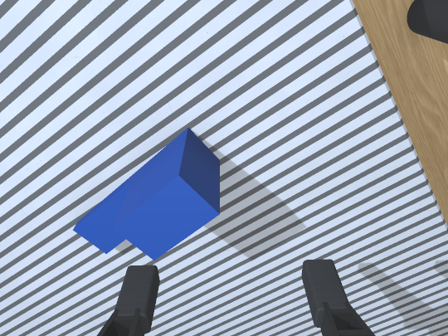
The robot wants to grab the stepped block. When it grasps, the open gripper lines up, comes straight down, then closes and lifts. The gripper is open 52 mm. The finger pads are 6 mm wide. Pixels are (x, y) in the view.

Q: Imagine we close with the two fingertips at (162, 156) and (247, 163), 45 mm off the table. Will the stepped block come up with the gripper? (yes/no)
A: no
